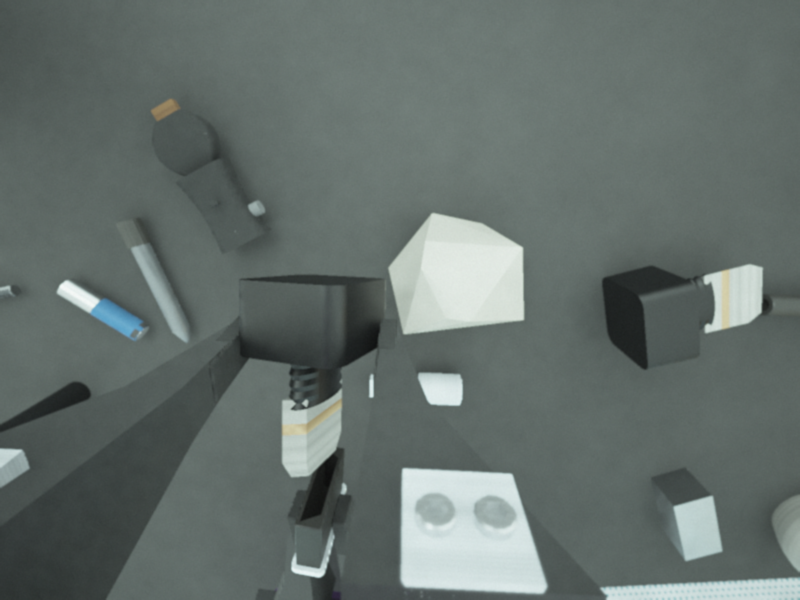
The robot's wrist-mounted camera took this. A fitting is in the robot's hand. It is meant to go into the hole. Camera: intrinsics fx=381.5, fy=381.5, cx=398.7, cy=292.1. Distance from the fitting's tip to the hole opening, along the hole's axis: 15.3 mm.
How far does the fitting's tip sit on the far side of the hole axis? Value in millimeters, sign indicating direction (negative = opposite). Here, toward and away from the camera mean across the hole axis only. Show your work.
Leading end at (316, 460), hole at (322, 482)
Gap along the axis ≈ 15.3 mm
Pushed straight in, it lands at (316, 487)
Its miss has a component of 4.2 px nearer to the camera
Scale that way ≈ 2.43 px/mm
Offset = 4.2 / 2.43 = 1.7 mm
Final answer: -1.7

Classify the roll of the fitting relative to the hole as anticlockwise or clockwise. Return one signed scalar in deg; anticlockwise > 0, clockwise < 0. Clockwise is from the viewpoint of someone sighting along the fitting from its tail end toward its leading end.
-14

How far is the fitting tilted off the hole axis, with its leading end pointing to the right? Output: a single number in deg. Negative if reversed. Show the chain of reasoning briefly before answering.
Leading end at (316, 460)
50 mm back along its center line: (318, 322)
If it were straight, that would be at (317, 347)
The difference has a component of 0.4 px to the left
At about 3.2 px/mm, that's 0.4 / 3.2 = 0.1 mm
Its tail end leans asin(0.1 / 50) = 0° that way
Final answer: 0

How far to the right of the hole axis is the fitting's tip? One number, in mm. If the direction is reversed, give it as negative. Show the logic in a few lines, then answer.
Leading end at (316, 460), hole at (322, 482)
Gap along the axis ≈ 15.3 mm
Pushed straight in, it lands at (316, 487)
Its miss has a component of 5.2 px to the left
Scale that way ≈ 2.71 px/mm
Offset = 5.2 / 2.71 = 1.9 mm
Final answer: -1.9

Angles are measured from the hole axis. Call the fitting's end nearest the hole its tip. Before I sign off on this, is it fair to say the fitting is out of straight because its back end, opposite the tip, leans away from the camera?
Yes

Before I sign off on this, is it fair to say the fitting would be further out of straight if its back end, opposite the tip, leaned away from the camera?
Yes

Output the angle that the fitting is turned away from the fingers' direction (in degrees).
106

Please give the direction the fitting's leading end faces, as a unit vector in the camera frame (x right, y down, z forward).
[-0.03, 0.99, 0.10]

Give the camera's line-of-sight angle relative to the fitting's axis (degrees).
61

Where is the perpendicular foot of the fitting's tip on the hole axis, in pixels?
(322, 455)
